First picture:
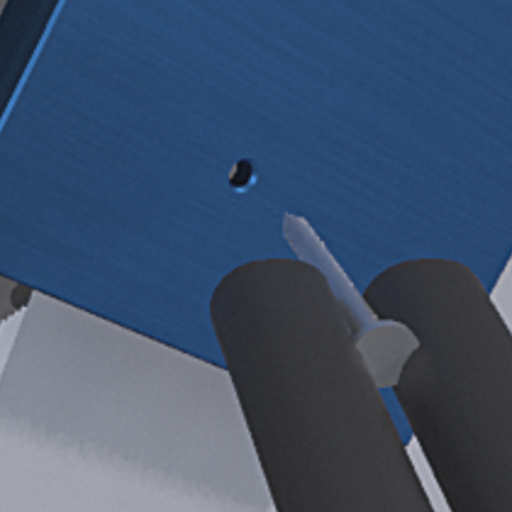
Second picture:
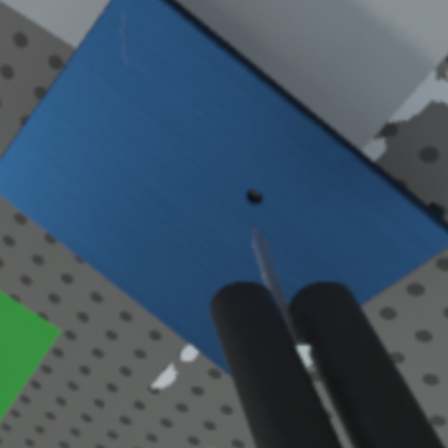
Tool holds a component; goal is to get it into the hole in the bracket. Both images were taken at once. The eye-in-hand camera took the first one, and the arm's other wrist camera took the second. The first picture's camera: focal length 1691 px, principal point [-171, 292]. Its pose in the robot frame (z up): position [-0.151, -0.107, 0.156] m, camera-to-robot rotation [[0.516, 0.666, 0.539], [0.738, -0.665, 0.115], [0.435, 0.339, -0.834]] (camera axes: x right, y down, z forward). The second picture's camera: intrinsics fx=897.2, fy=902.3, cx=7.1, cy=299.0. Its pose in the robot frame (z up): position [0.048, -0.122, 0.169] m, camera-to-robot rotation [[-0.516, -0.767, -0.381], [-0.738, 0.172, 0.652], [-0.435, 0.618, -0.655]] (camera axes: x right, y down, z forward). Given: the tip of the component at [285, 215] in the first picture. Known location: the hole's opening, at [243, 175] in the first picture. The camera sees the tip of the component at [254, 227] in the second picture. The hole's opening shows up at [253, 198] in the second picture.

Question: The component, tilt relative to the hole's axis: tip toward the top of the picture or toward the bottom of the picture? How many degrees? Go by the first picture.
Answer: up, 12°
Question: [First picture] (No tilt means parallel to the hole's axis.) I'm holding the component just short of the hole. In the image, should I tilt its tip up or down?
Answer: Down
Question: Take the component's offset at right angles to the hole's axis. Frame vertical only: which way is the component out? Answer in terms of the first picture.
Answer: Toward the bottom
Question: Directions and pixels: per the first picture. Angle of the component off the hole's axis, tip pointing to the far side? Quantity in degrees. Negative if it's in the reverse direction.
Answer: 23
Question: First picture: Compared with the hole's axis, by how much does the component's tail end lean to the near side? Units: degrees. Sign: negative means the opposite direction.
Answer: 23
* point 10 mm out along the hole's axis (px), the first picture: [302, 201]
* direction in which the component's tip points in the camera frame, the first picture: [0.00, -0.39, 0.92]
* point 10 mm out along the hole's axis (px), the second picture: [241, 225]
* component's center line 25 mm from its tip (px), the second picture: [283, 314]
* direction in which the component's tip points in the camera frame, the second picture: [0.00, -0.67, 0.74]
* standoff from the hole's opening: 11 mm
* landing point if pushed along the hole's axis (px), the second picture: [268, 198]
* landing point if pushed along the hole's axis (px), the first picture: [222, 186]
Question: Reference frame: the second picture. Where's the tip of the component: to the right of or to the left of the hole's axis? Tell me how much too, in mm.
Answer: right, 3 mm
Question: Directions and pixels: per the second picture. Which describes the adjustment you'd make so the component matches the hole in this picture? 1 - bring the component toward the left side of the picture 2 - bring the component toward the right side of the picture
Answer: 1
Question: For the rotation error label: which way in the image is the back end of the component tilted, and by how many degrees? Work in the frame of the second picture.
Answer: Right, 25°
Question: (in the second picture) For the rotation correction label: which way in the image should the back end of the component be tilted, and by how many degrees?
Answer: Left, 25°
